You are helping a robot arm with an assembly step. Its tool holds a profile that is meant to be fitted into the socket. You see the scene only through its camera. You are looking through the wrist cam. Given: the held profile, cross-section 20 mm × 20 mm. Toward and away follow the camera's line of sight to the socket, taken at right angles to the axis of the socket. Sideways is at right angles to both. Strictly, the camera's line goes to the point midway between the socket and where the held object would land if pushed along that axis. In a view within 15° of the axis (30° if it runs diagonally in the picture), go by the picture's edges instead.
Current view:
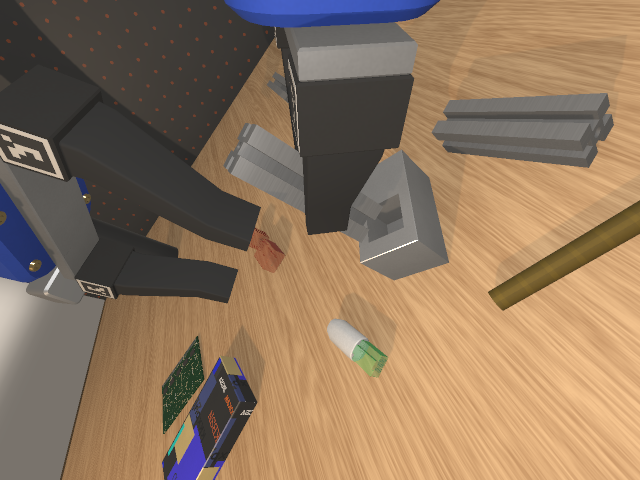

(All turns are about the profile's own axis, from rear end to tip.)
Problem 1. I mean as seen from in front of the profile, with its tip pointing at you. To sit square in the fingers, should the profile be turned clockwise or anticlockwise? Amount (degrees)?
29° anticlockwise
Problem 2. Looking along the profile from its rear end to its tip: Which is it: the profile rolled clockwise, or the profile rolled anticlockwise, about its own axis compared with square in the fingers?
Anticlockwise
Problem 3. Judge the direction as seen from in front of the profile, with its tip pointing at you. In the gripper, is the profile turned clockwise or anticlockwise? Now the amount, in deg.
29° clockwise
